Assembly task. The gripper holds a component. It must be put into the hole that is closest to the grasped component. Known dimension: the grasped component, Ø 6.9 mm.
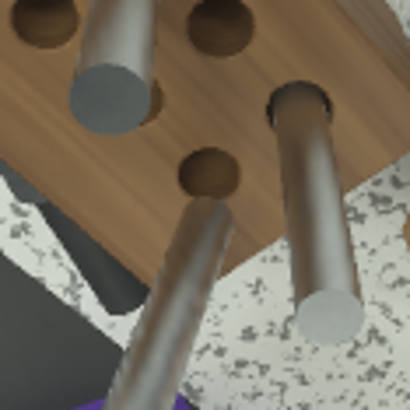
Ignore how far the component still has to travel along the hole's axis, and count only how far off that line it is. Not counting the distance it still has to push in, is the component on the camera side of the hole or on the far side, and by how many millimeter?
On the far side, 1.0 mm.

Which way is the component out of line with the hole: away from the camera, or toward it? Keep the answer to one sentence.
It is out of line away from the camera.

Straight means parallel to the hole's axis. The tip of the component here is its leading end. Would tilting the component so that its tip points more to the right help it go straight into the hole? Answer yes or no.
no

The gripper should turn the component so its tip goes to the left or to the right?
So the tip goes to the left.
